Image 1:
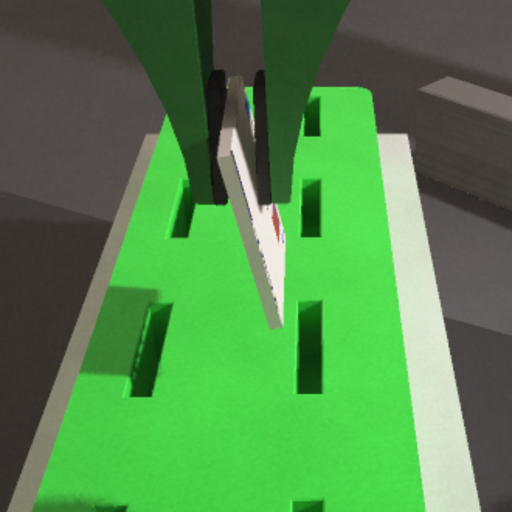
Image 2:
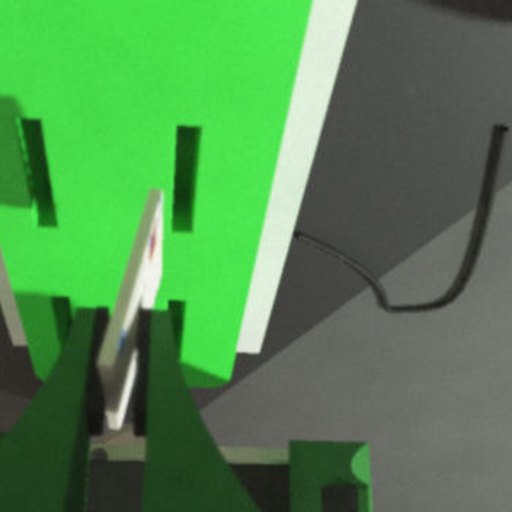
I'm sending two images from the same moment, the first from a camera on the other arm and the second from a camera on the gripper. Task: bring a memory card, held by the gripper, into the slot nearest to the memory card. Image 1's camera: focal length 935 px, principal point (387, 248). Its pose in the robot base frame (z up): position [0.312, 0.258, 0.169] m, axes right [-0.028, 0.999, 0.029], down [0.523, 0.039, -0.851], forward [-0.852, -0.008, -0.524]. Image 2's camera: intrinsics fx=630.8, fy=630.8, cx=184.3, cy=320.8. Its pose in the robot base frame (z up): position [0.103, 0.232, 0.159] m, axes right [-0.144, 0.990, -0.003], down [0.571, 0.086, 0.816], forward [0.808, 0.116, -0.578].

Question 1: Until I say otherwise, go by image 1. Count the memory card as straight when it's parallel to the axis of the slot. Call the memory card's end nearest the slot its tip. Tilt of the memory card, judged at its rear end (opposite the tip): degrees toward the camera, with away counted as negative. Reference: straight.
4.6°
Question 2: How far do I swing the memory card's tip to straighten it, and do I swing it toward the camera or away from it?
4.6°, toward the camera
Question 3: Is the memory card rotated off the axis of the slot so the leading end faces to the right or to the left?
Right
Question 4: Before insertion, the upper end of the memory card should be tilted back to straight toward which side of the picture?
Right
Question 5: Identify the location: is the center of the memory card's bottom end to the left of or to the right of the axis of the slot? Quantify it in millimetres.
Left, 4.9 mm
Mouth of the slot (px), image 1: (309, 343)
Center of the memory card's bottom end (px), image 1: (278, 281)
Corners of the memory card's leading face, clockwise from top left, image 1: (274, 239), (285, 237), (283, 328), (269, 330)
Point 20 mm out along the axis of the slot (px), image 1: (307, 244)
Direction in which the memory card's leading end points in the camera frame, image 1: [0.15, 0.79, 0.60]
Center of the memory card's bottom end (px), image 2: (156, 234)
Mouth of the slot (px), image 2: (184, 184)
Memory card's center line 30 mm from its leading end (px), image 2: (113, 388)
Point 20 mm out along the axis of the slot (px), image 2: (184, 266)
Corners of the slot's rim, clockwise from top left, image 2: (175, 125), (201, 127), (191, 233), (170, 232)
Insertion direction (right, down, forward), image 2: [0.00, -0.82, 0.58]
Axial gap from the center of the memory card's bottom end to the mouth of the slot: 13.0 mm
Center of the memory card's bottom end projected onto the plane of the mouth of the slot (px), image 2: (158, 183)
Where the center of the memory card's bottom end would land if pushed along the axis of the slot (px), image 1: (280, 343)
